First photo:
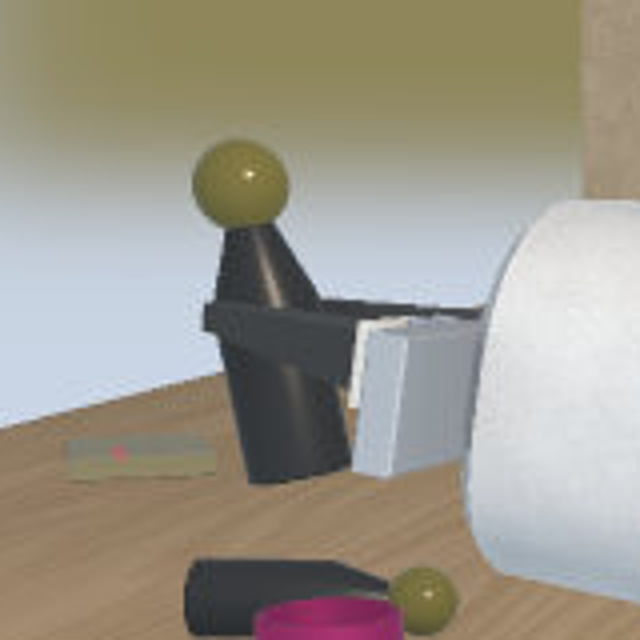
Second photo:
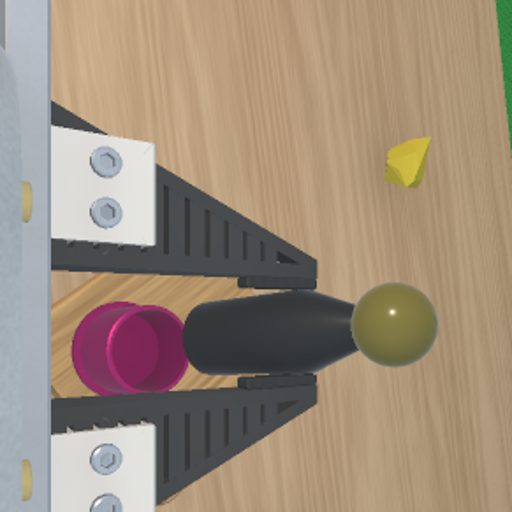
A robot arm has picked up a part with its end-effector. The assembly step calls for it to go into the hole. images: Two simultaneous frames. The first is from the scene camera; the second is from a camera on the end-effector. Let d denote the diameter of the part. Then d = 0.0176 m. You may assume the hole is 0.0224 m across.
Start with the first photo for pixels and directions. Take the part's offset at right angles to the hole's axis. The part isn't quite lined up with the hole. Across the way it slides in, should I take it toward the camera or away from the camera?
away

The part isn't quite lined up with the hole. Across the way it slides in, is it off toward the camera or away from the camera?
toward

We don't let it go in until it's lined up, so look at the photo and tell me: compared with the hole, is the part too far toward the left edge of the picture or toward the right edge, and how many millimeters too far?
Toward the left edge, 3.9 mm

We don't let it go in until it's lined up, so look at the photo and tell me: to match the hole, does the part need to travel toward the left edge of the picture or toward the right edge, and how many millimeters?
Toward the right edge, 3.9 mm

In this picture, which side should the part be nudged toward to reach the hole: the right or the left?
It should be nudged toward the right.

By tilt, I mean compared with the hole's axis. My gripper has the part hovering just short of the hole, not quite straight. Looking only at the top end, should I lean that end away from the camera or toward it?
Toward the camera.

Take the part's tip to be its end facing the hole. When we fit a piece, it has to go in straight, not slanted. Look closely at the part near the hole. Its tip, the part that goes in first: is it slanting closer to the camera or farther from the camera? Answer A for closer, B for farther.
A

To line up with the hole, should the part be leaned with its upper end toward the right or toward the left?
Its upper end should be leaned toward the right.

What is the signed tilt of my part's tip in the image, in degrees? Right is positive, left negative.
9.9°

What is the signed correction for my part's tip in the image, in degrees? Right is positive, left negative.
-9.9°
